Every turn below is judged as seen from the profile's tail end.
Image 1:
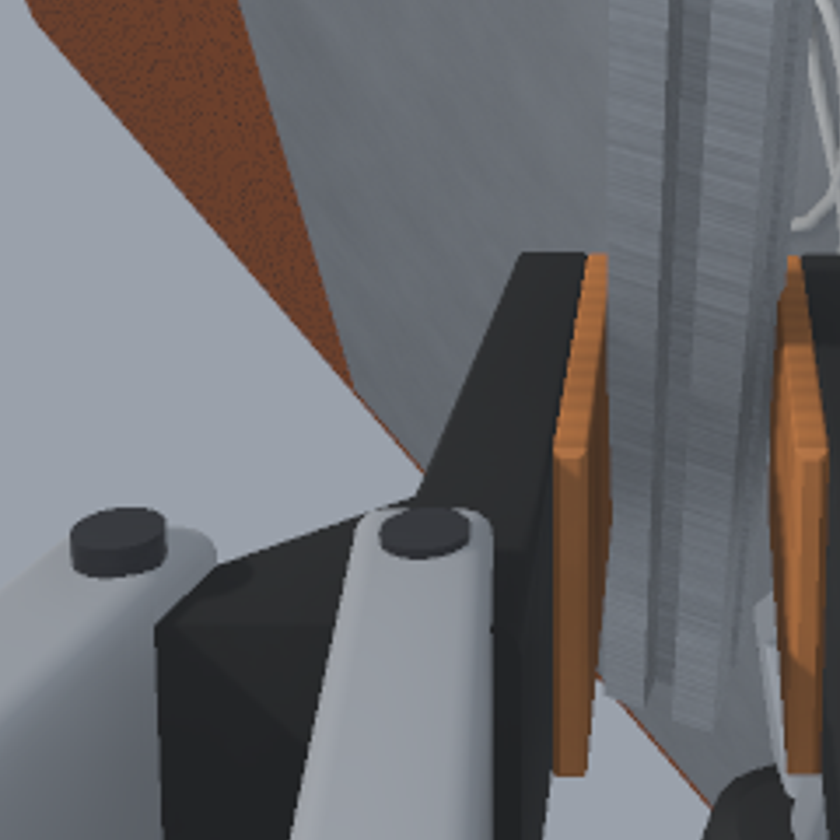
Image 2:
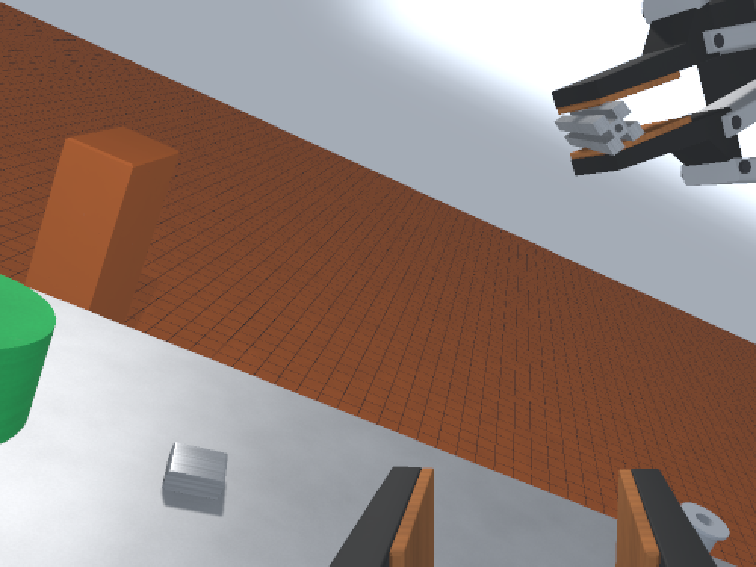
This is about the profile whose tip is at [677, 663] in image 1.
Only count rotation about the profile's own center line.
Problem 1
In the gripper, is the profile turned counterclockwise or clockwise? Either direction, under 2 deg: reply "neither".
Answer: Clockwise
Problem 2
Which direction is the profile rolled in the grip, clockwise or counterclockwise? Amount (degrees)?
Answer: Clockwise, 19 deg
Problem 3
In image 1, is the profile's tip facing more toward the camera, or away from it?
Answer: Away
